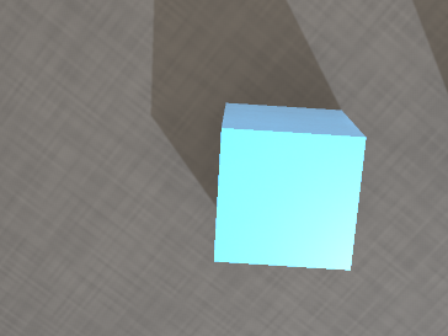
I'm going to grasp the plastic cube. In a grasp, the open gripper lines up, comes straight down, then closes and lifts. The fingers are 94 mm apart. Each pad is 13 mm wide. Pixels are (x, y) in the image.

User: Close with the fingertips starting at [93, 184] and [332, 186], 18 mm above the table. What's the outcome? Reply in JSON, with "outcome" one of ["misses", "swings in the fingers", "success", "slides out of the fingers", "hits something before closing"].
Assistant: {"outcome": "hits something before closing"}
